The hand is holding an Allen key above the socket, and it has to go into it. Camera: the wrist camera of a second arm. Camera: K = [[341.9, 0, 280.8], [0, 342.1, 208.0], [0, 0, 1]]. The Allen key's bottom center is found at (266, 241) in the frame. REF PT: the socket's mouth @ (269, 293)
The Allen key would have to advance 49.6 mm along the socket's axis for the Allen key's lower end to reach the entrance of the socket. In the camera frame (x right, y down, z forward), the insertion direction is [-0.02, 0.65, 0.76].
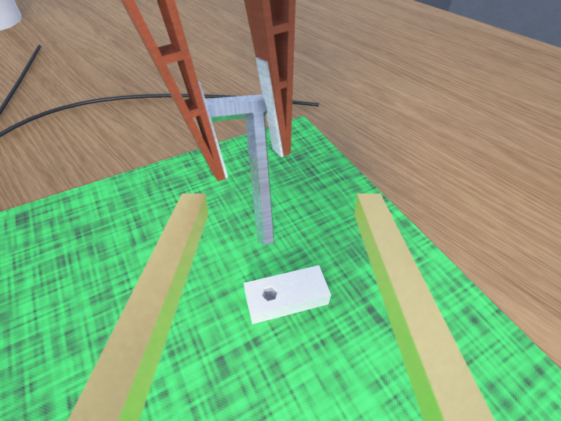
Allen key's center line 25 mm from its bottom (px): (261, 187)
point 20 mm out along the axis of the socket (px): (269, 275)
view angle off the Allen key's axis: 64°
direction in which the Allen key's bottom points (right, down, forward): [0.06, 0.94, 0.35]
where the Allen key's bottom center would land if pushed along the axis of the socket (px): (267, 292)

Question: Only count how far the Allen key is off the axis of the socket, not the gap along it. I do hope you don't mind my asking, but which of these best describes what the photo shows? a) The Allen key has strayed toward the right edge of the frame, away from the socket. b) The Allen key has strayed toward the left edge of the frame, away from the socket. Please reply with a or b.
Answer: b

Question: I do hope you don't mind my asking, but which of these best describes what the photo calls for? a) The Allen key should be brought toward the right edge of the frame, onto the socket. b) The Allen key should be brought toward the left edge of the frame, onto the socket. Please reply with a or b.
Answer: a

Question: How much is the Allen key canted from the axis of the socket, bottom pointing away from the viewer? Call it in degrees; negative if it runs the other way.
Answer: -29

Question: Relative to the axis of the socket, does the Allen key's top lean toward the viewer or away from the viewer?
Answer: away

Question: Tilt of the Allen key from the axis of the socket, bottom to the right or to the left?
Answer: right

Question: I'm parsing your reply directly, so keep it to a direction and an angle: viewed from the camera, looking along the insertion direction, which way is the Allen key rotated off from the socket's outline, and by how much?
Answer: counterclockwise 11°

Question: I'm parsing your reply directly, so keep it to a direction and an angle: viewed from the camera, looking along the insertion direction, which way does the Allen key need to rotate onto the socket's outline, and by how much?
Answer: clockwise 11°
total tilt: 30°
